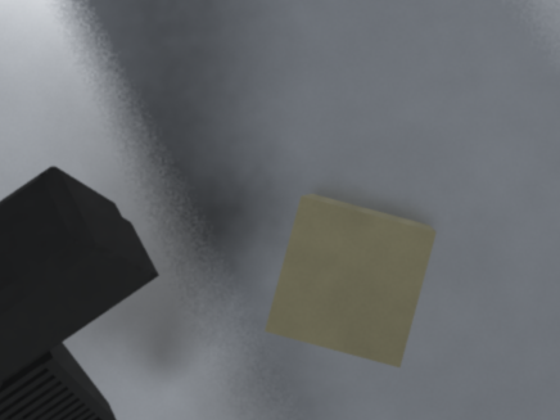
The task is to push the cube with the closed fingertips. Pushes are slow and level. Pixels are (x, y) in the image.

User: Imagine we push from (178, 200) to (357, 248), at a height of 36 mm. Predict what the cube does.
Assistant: It slides, and turns clockwise by about 35° (seen from above).
